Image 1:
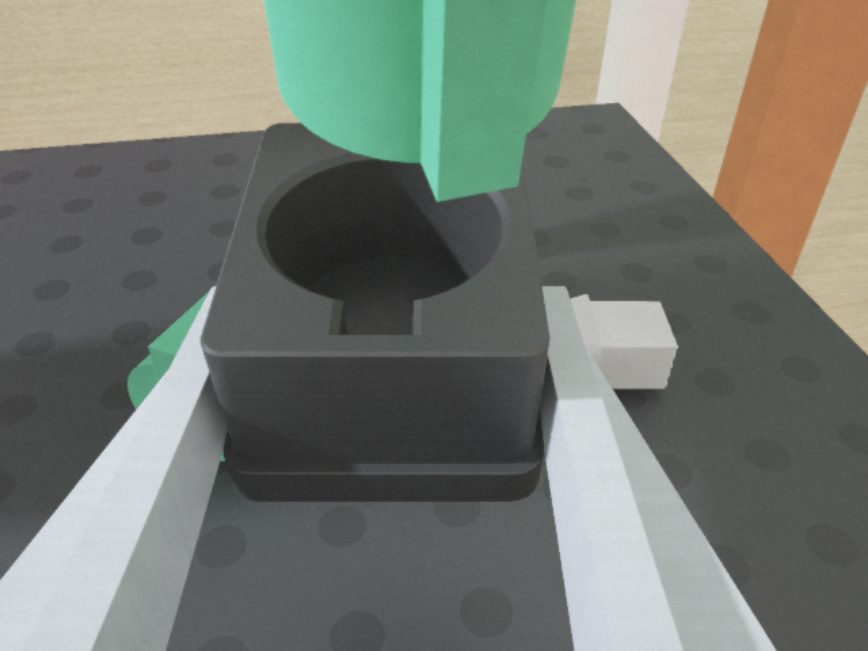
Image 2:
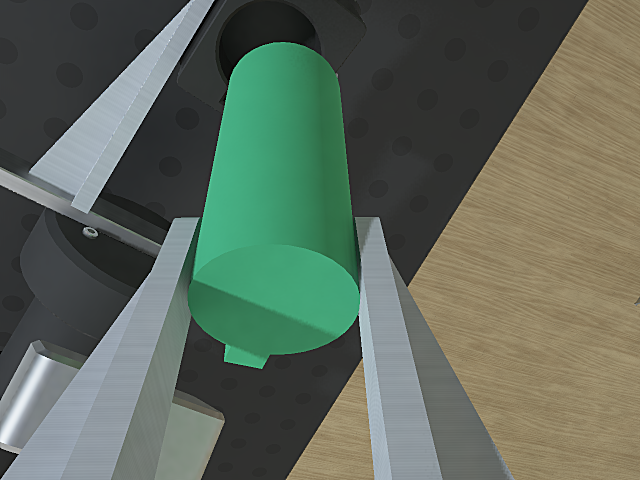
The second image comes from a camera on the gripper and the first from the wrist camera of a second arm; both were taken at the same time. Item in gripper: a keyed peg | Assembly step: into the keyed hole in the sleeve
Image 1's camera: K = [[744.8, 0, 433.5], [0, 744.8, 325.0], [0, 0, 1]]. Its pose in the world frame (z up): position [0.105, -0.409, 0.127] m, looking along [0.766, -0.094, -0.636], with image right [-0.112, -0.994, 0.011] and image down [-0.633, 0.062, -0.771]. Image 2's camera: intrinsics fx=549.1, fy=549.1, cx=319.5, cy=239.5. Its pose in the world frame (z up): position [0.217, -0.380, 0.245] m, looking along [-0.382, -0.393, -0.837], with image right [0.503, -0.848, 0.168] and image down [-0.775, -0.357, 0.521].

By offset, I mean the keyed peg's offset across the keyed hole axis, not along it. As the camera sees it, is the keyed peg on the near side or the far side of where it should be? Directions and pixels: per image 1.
the near side
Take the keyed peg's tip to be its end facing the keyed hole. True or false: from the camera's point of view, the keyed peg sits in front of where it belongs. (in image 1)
True
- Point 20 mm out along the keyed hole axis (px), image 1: [375, 71]
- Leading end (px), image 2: [284, 96]
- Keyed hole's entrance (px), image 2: [270, 56]
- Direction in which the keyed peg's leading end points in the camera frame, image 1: [-0.02, 0.58, 0.81]
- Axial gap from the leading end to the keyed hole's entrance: 21 mm
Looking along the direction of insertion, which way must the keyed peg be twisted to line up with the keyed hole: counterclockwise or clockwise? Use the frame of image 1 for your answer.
clockwise
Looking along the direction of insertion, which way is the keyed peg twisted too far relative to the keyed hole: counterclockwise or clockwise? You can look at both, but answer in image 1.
counterclockwise
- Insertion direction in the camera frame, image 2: [-0.10, -0.59, 0.80]
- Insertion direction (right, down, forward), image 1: [0.00, 0.70, 0.71]
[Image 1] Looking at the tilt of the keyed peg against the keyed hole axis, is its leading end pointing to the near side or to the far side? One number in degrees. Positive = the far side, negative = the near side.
+9
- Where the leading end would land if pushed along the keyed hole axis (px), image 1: [421, 224]
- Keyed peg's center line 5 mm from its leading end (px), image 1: [419, 24]
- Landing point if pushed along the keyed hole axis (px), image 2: [281, 69]
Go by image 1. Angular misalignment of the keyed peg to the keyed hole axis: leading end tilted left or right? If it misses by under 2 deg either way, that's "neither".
neither
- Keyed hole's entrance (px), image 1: [384, 217]
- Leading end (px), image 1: [419, 66]
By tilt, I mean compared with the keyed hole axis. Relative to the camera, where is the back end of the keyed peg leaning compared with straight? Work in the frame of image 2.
Away from the camera
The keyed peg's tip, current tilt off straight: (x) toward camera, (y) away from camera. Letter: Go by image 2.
x
